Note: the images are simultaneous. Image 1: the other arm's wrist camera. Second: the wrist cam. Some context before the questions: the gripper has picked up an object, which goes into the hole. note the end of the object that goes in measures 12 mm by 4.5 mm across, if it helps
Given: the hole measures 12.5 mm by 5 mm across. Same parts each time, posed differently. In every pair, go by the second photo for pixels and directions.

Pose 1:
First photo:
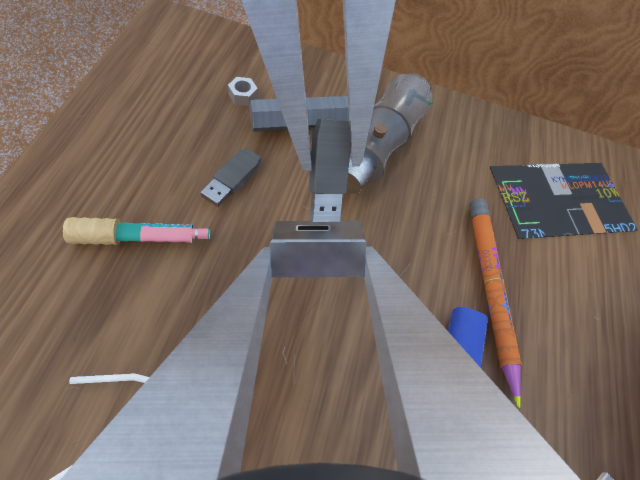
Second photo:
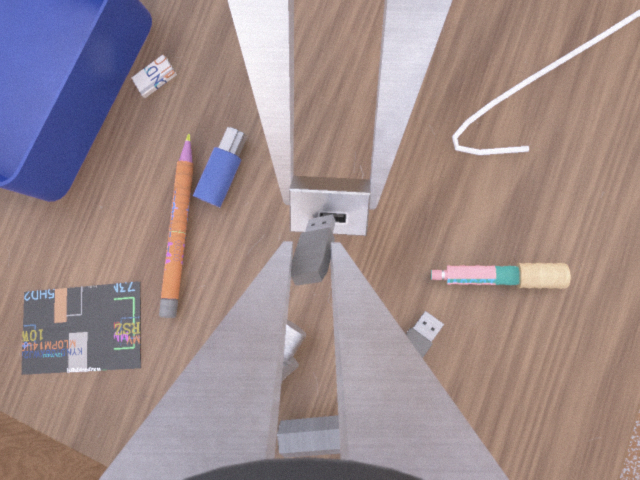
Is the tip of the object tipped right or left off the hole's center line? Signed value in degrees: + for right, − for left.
4.2

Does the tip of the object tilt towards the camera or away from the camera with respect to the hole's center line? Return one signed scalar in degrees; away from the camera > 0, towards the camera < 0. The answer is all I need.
-6.3

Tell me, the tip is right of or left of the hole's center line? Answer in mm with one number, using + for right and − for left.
-4.8

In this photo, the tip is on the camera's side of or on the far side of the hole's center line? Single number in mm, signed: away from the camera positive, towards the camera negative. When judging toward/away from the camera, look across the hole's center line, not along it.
0.6
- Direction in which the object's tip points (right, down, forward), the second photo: [0.16, -0.60, 0.79]

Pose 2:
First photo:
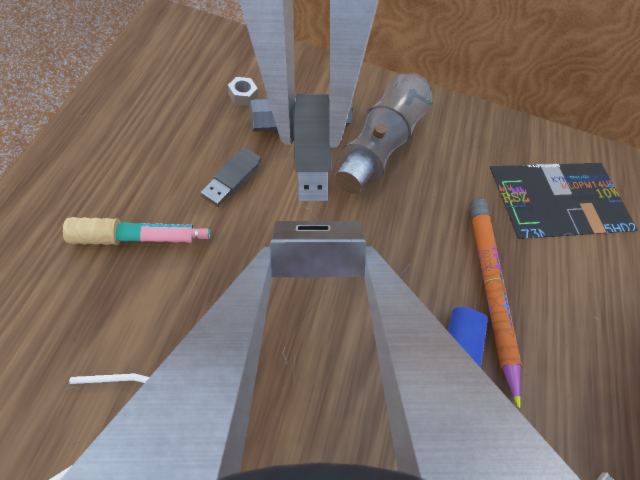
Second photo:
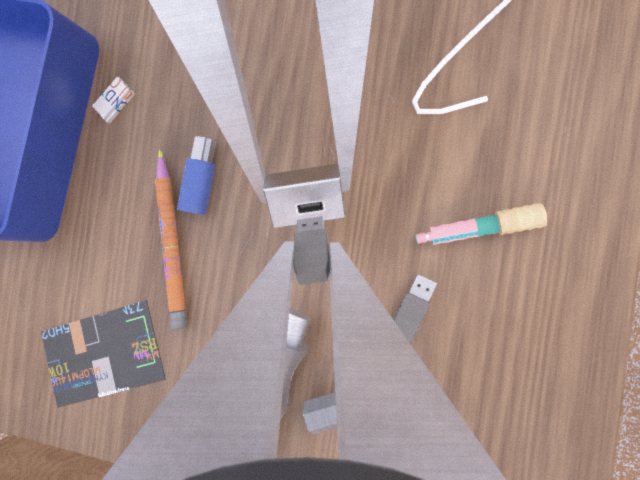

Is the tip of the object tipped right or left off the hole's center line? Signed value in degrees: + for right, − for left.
0.2

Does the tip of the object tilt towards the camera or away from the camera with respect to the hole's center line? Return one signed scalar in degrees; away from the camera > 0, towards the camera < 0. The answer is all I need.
0.0

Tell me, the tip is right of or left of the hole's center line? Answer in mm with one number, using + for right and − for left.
-0.1

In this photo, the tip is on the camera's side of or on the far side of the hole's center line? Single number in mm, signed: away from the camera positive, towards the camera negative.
0.1
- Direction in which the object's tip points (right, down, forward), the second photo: [-0.03, -0.58, 0.81]
